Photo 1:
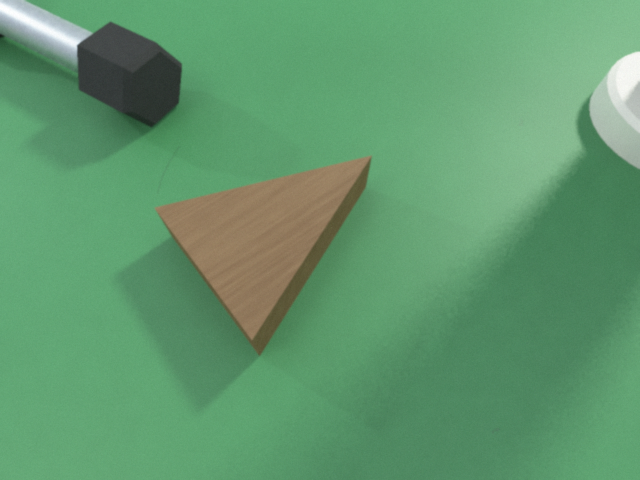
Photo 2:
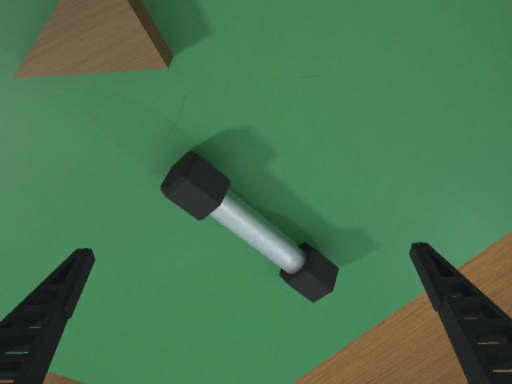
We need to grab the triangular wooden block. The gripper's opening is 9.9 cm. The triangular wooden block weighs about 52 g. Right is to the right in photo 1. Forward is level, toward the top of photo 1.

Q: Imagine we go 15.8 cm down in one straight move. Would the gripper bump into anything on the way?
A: No
